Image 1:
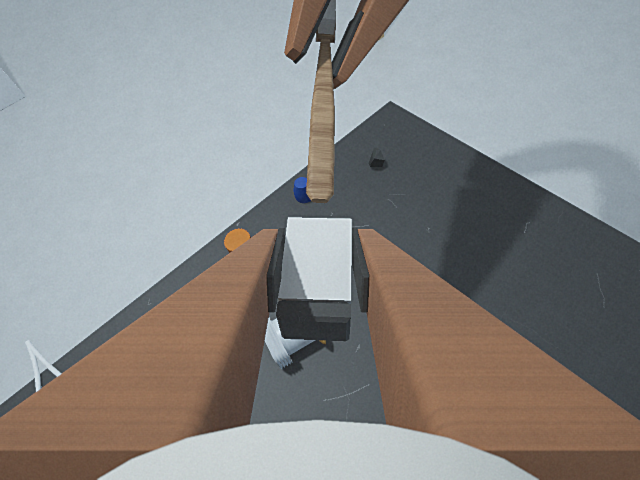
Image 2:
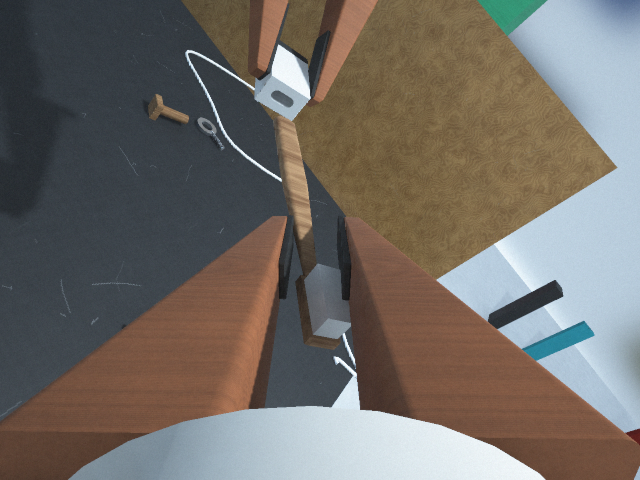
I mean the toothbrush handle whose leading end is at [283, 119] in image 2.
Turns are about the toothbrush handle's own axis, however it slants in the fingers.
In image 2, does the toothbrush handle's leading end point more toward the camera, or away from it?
Away

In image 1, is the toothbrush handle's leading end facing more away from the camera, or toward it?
Toward

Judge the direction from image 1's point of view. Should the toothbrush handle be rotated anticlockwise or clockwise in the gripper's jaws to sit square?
Clockwise

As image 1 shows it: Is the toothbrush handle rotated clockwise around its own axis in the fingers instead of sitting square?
No
